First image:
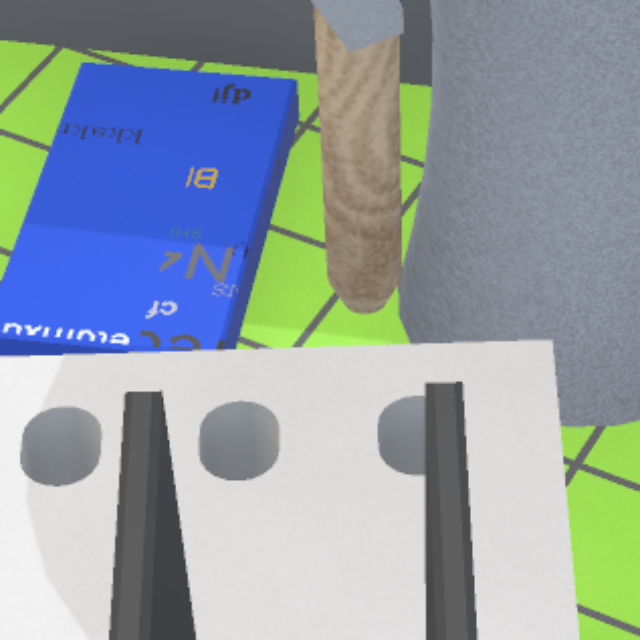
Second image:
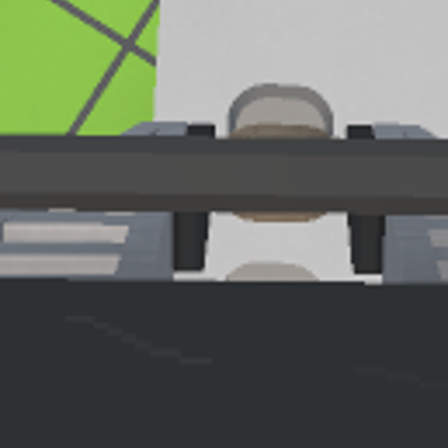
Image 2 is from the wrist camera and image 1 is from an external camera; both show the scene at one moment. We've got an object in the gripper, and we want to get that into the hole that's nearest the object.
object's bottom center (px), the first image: (364, 292)
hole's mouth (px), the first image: (418, 435)
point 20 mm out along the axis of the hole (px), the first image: (417, 301)
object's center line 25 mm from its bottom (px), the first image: (358, 94)
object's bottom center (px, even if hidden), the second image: (279, 172)
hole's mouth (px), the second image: (280, 124)
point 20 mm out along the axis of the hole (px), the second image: (280, 118)
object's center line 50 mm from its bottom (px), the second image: (279, 173)
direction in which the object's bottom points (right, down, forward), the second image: [-0.02, 0.11, 0.99]
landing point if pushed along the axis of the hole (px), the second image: (279, 172)
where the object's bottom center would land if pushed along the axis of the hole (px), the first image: (369, 437)

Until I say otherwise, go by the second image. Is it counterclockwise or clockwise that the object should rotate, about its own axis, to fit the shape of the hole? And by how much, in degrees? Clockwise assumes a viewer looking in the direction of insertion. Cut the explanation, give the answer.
clockwise, 2 deg

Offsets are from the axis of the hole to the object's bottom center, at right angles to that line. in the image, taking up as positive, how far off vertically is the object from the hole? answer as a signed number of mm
-5.4 mm

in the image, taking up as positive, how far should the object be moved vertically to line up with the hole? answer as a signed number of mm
+5.4 mm

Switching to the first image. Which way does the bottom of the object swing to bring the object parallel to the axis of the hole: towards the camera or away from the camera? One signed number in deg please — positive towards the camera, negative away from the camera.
0
